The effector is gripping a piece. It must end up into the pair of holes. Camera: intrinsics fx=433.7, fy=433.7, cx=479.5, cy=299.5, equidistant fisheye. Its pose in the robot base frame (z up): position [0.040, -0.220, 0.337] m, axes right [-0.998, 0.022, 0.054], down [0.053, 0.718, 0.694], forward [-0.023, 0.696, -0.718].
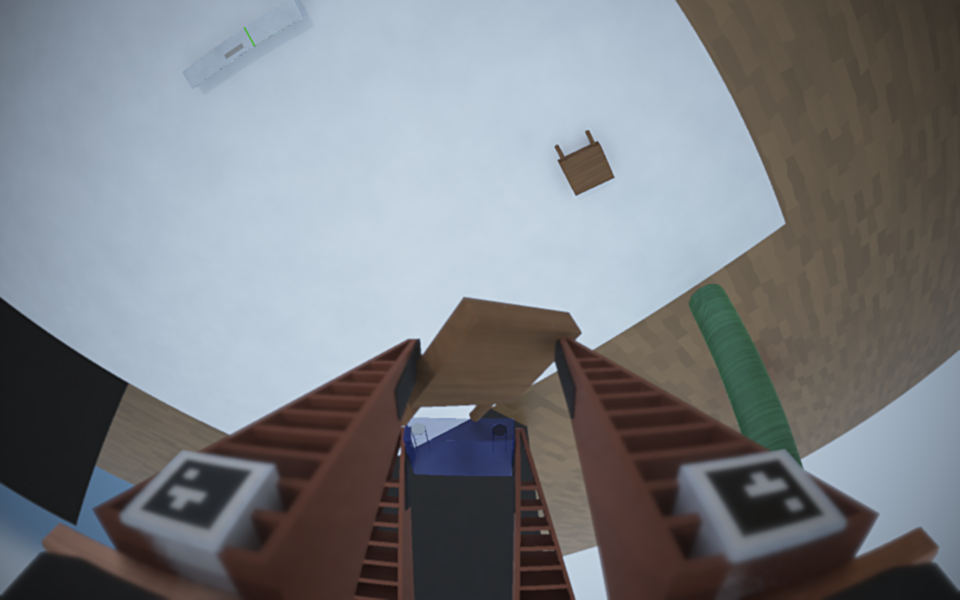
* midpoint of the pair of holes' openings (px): [458, 429]
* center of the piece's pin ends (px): [439, 419]
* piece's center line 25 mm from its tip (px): [477, 376]
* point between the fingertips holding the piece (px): [487, 350]
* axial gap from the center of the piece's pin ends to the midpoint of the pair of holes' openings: 9.5 mm
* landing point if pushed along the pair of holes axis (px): [441, 434]

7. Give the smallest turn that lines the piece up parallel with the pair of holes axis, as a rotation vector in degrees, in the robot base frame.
[-1, -2, 32]

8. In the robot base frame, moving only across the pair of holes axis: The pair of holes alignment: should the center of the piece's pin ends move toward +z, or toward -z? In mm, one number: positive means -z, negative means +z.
2.0

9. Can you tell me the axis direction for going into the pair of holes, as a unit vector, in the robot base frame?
[0.00, 1.00, 0.08]

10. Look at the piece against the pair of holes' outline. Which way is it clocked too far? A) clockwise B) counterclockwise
B

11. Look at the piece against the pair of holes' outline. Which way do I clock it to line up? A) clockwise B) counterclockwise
A

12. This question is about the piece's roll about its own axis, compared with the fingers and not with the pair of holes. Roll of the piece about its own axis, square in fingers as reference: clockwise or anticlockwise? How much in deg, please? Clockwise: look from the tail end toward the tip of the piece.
27° anticlockwise

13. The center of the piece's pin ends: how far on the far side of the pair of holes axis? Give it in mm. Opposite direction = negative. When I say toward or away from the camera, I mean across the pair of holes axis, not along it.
-1.3

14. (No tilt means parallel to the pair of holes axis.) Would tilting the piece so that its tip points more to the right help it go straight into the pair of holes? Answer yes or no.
yes

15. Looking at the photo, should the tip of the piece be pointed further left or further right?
It should be pointed further right.

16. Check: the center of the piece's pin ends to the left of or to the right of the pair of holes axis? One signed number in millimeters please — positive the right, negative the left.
-6.2

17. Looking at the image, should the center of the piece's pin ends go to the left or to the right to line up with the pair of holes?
right

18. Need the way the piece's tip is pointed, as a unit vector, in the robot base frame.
[0.54, 0.84, 0.08]
